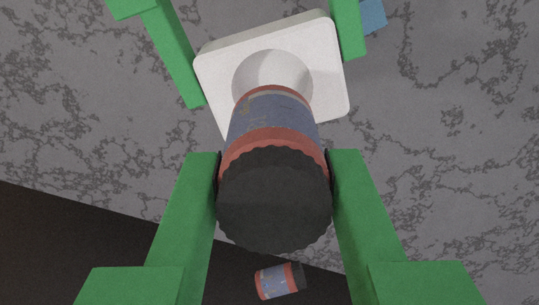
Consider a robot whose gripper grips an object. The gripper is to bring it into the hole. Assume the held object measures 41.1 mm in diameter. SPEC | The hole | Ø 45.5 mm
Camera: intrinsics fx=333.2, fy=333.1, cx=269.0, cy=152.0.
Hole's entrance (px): (272, 90)
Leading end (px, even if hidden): (272, 122)
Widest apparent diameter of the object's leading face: 74 px
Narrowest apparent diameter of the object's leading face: 66 px
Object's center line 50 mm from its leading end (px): (273, 182)
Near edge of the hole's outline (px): (271, 48)
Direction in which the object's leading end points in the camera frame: [0.00, -0.53, 0.85]
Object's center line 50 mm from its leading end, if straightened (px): (273, 182)
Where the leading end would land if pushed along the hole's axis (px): (271, 101)
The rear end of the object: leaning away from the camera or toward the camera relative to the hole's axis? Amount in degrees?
0°
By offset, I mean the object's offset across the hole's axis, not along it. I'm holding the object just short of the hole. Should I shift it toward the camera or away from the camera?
I should shift it toward the camera.
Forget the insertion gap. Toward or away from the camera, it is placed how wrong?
Too far away from the camera
